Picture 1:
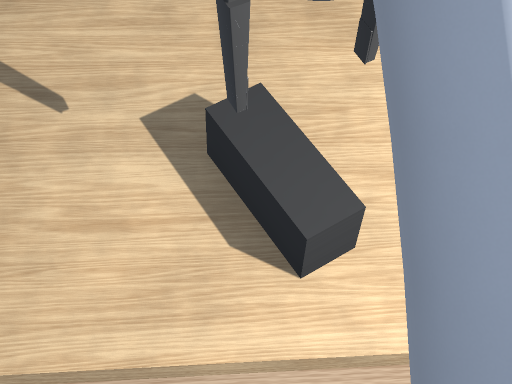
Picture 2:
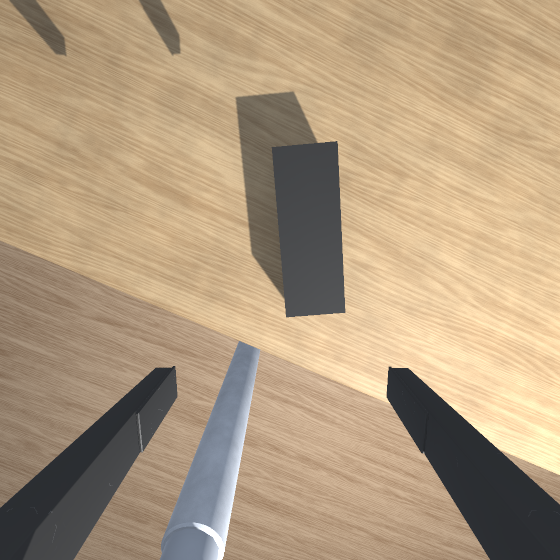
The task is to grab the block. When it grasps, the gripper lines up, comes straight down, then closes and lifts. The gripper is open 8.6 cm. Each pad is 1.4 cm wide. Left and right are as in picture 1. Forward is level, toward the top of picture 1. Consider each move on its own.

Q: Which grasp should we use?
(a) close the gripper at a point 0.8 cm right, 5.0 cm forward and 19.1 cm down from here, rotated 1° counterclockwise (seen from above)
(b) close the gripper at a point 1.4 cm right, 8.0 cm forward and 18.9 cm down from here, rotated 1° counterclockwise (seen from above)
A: (a)

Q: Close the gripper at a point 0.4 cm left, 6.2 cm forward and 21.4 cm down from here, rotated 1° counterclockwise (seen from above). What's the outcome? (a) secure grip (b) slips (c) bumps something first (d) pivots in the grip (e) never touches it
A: a

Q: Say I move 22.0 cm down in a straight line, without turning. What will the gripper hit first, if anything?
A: The block

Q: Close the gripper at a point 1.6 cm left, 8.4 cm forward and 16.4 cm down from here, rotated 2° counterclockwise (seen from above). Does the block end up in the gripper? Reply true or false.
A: false

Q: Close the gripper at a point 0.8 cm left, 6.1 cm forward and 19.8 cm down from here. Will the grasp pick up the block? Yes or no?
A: Yes

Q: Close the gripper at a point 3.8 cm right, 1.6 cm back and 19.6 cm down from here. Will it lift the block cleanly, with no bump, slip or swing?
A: No.
